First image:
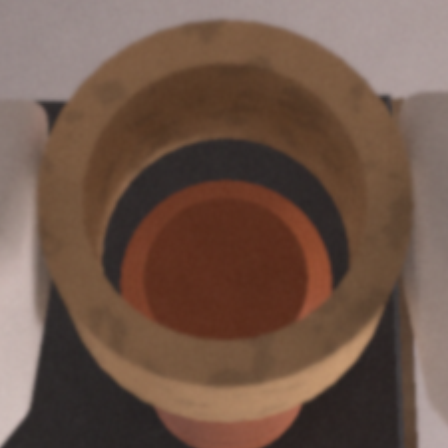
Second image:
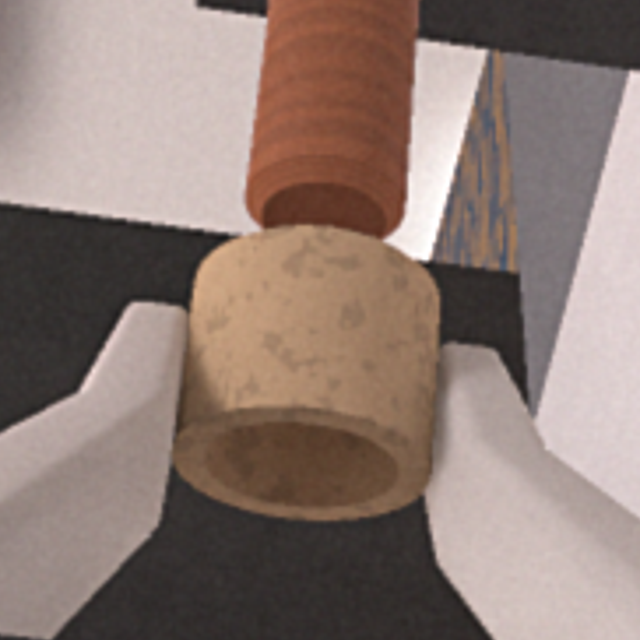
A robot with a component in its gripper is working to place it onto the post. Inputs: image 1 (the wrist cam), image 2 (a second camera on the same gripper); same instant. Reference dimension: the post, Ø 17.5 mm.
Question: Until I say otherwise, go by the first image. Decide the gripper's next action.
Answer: It's lined up and straight, so slide it straight on.
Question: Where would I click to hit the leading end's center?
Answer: (225, 258)
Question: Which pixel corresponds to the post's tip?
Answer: (226, 278)
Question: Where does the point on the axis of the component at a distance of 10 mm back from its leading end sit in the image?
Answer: (225, 230)
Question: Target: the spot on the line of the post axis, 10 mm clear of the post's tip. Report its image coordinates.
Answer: (225, 252)
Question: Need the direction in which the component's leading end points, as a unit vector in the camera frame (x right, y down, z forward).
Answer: [0.02, 0.21, 0.98]
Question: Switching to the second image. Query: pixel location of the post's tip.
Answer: (323, 220)
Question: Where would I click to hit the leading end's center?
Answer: (316, 296)
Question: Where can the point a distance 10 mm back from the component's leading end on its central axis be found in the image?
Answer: (308, 380)
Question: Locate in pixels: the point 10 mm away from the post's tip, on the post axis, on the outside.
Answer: (316, 300)
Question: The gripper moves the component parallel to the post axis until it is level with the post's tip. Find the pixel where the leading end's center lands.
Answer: (324, 218)
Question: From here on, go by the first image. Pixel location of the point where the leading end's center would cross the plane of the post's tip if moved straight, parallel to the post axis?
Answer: (226, 282)
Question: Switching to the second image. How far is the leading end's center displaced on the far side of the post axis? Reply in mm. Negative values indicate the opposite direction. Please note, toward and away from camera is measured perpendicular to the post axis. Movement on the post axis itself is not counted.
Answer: -0.4
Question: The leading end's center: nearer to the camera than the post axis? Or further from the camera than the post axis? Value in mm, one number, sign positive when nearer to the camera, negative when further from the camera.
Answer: 0.4
